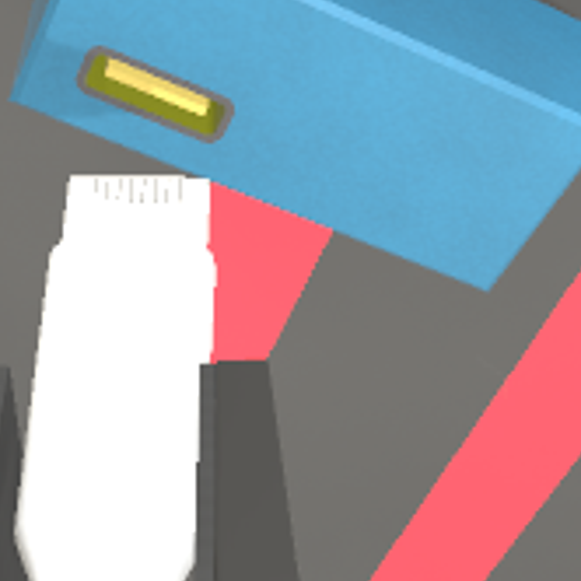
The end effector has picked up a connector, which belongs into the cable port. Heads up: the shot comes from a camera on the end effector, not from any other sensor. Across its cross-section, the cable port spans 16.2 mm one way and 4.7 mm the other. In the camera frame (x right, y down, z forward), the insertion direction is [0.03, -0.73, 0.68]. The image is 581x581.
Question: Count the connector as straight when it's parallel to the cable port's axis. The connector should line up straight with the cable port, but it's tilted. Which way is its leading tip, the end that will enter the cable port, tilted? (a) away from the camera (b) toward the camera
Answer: b
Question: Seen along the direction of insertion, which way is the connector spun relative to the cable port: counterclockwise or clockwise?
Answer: It's spun counterclockwise.
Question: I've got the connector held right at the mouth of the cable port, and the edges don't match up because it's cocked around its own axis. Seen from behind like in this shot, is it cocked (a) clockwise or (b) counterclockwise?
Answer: b
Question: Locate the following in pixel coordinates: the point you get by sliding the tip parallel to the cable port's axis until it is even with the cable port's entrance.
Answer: [148, 126]
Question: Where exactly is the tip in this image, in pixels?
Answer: [140, 188]
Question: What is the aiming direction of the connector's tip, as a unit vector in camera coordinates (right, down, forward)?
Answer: [0.02, -0.84, 0.54]
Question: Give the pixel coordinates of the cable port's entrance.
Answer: [156, 95]
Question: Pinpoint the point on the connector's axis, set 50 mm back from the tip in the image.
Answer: [104, 576]
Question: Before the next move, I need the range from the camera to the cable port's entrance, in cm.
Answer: 18.6 cm
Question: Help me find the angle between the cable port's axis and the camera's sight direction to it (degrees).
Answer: 33°
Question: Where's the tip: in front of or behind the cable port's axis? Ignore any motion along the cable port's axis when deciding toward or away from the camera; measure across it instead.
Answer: Behind
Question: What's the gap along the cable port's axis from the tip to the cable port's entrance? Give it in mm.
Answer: 12.0 mm
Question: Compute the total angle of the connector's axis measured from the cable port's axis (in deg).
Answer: 10°
